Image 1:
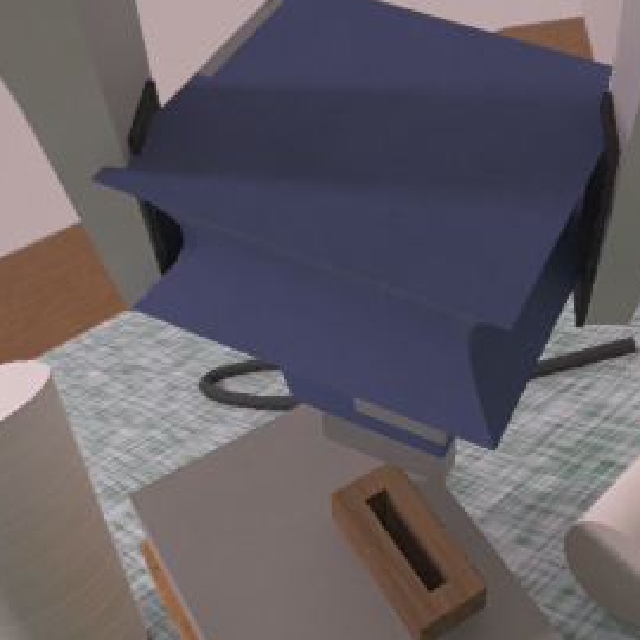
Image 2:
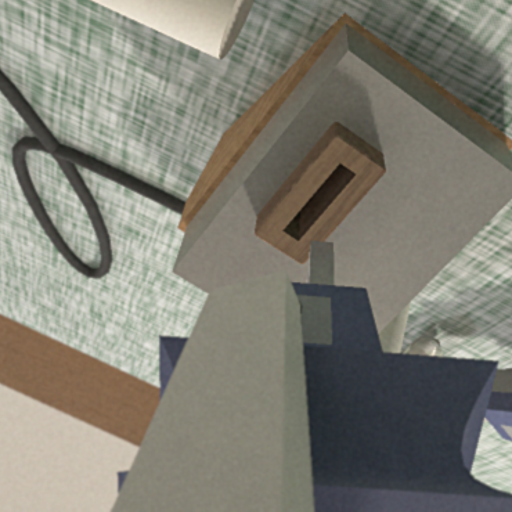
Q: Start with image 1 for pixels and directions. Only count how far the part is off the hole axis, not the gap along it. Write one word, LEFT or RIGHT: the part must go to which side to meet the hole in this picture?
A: RIGHT
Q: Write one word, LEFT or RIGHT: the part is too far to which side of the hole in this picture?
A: LEFT
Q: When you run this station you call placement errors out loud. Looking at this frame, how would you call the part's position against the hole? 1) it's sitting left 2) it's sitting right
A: 1
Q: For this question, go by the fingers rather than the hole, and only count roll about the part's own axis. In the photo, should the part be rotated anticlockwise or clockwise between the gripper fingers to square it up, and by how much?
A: It should be rotated 23° anticlockwise between the fingers.
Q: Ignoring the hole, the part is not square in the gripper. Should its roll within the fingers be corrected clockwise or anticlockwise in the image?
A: Anticlockwise
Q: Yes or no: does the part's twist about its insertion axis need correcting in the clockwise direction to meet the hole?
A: Yes
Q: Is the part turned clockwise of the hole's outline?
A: No.
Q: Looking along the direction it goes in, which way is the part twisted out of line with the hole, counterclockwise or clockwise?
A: It's twisted 32° counterclockwise out of line.
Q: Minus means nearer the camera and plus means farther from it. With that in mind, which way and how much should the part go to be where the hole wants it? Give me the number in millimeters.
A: -1.3 mm
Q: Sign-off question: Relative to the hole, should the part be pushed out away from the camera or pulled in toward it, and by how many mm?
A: In toward the camera, 1.3 mm
